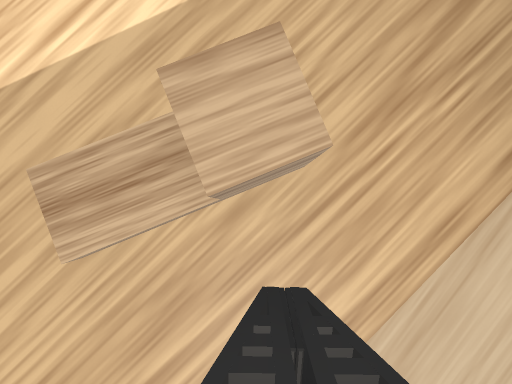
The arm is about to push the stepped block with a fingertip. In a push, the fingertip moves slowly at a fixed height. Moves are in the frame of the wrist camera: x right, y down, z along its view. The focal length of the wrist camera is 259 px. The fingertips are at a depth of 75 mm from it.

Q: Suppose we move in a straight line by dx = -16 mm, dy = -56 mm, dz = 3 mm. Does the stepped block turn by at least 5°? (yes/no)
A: yes

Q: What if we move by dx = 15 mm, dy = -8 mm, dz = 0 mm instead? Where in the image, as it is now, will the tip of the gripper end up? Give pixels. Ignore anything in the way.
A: (335, 275)

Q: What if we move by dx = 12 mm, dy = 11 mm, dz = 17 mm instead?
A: (311, 312)

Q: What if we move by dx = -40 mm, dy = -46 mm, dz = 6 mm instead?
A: (155, 148)

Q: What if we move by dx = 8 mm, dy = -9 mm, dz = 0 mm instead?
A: (311, 271)
